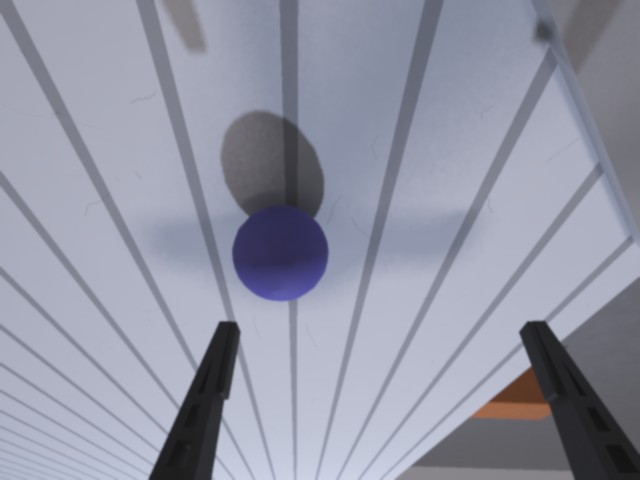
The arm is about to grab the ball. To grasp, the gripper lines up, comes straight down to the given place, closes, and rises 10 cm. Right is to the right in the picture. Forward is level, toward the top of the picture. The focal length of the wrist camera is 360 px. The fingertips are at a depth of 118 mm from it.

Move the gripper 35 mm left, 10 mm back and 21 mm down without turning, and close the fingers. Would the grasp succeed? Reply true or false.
false

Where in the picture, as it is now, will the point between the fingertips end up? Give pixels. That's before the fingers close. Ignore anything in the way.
(280, 288)

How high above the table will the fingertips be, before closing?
37 mm
